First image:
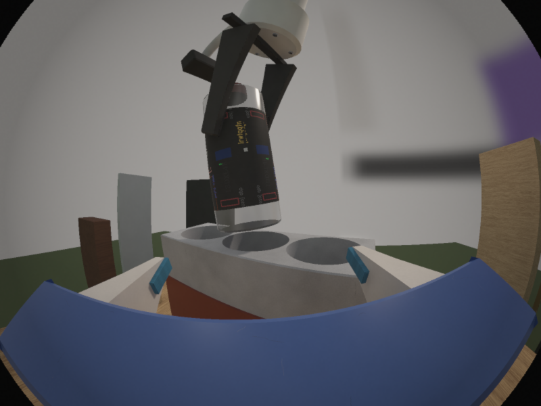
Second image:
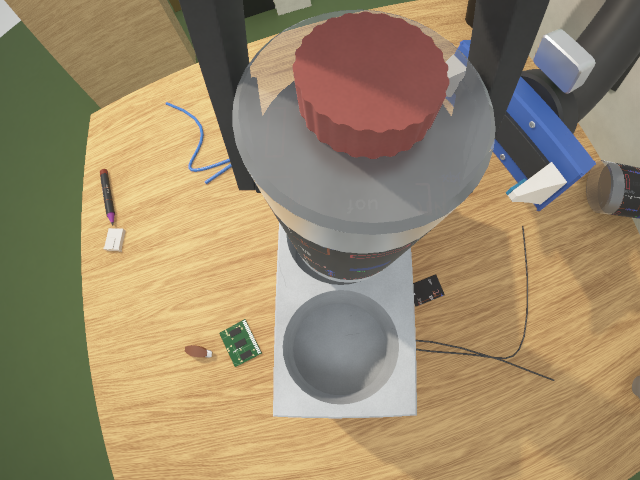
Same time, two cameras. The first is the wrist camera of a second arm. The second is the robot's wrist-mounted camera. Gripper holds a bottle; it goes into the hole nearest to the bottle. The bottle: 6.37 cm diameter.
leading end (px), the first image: (250, 225)
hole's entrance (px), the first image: (255, 239)
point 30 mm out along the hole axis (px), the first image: (254, 210)
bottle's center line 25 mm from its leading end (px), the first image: (245, 200)
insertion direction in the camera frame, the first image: [0.03, 0.99, 0.11]
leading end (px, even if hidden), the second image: (347, 227)
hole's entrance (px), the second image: (340, 231)
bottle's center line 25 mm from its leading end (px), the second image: (349, 216)
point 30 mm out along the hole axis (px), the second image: (341, 212)
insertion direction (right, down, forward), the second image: [0.02, 0.34, 0.94]
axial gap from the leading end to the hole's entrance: 15 mm
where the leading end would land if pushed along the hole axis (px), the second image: (347, 236)
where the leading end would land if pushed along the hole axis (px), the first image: (250, 240)
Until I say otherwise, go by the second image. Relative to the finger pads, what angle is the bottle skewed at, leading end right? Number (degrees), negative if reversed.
0
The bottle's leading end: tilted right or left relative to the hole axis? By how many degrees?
1° left
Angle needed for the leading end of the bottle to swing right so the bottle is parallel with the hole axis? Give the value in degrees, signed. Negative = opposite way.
1
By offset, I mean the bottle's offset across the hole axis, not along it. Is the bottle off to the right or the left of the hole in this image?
The right
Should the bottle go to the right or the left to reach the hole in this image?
The left
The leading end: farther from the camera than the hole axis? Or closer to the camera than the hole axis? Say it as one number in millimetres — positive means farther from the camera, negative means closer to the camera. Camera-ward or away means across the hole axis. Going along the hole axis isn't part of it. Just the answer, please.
-3
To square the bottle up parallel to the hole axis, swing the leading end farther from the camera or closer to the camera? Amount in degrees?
8° closer
